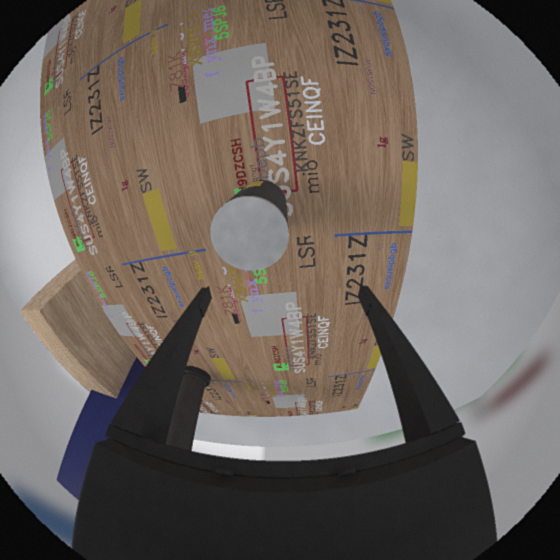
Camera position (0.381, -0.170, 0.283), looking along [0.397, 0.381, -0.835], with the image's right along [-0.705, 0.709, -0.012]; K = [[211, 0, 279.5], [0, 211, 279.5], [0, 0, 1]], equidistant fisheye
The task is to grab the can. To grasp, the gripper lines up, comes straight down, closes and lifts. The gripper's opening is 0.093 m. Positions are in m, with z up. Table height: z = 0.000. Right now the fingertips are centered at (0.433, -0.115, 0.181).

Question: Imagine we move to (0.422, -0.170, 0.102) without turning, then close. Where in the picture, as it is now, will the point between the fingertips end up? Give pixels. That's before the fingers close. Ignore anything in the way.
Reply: (247, 190)

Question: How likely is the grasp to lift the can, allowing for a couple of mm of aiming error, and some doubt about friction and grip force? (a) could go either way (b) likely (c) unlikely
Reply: c

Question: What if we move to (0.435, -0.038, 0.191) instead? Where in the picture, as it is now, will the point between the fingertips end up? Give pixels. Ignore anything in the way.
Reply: (352, 356)

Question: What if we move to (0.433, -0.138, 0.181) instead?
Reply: (255, 267)
